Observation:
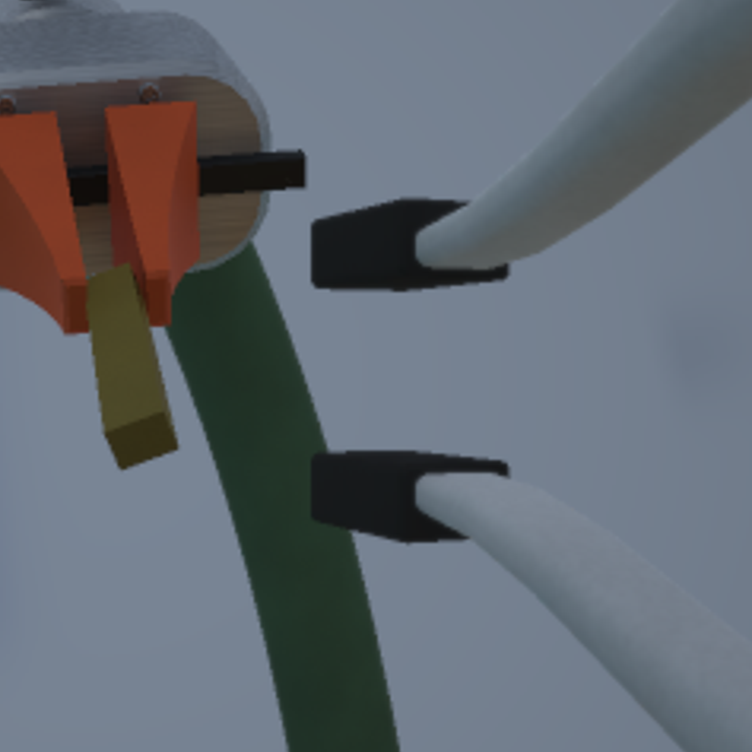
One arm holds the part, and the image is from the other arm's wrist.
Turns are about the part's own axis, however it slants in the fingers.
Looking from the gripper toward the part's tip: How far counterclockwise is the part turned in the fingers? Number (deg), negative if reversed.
-18

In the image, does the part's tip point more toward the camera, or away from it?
Toward
